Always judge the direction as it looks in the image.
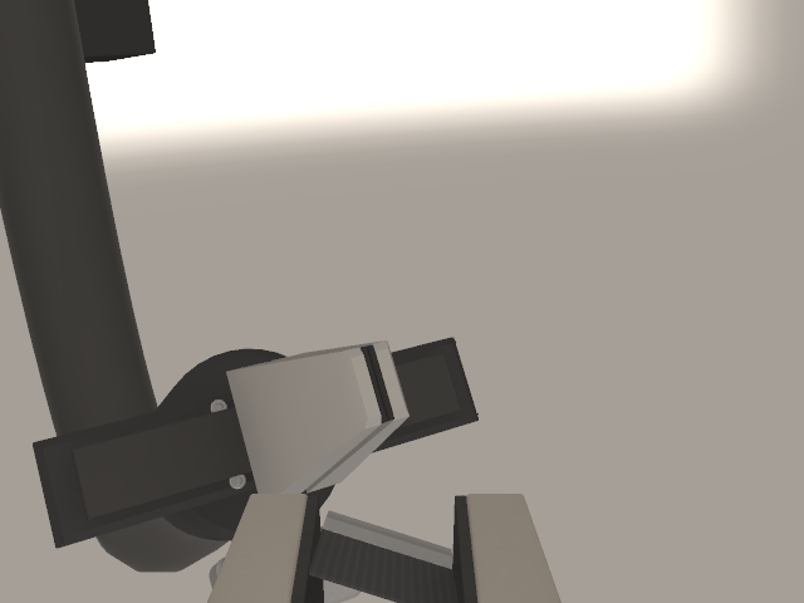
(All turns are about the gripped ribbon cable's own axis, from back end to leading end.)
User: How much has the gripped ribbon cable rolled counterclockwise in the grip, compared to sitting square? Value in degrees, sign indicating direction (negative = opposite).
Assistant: -17.5
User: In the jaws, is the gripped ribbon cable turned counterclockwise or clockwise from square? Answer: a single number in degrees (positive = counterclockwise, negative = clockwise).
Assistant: -17.5
